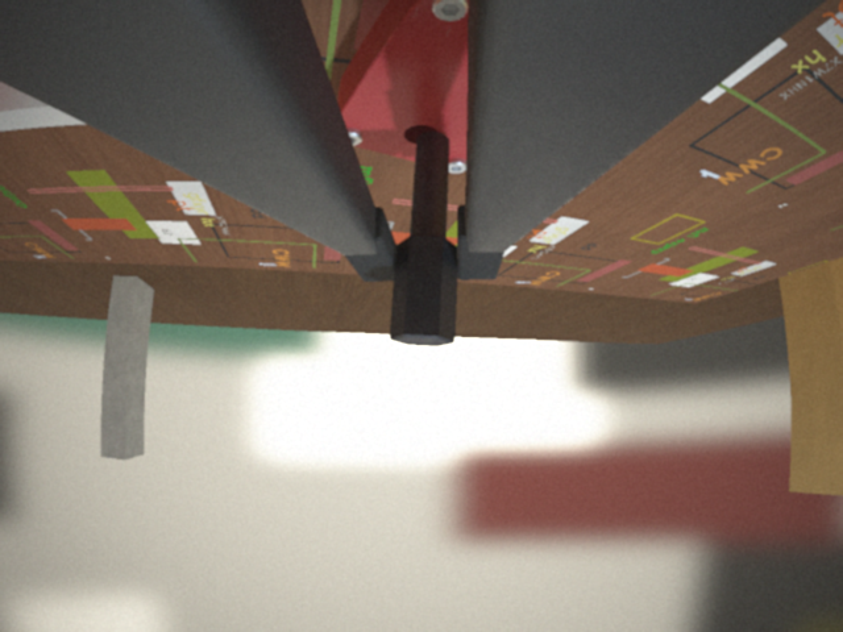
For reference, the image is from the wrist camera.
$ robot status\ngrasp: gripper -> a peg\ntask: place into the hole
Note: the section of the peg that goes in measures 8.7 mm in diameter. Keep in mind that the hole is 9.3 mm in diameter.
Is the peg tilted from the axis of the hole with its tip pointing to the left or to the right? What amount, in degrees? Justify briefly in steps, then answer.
Tip at [433, 138]
50 mm back along its center line: [422, 327]
If it were straight, that would be at [434, 328]
The difference has a component of 11.3 px to the left
At about 4.47 px/mm, that's 11.3 / 4.47 = 2.5 mm
Its rear end leans asin(2.5 / 50) = 3° that way, so its tip points to the right
So: Right, 3°
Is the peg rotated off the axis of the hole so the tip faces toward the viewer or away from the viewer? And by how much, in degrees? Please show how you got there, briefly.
If it were straight, the peg would be seen about 56° from end-on
It's seen about 55° from end-on
Its rear end leans 56 - 55 = 1° toward the viewer, so its tip points away from the viewer
So: Away, 1°
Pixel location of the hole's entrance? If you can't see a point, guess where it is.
[421, 135]
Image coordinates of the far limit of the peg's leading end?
[433, 145]
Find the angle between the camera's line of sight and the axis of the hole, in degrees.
56°
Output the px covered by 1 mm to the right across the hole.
3.9
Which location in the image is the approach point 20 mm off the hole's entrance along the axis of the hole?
[421, 203]
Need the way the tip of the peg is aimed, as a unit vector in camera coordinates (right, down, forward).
[0.06, -0.98, 0.21]
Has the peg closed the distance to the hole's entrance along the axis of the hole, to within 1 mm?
Yes
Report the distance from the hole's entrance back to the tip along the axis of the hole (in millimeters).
0.3 mm
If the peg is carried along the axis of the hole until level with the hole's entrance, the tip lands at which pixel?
[433, 137]
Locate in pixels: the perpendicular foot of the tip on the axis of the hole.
[421, 136]
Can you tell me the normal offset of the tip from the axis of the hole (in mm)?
3.2 mm
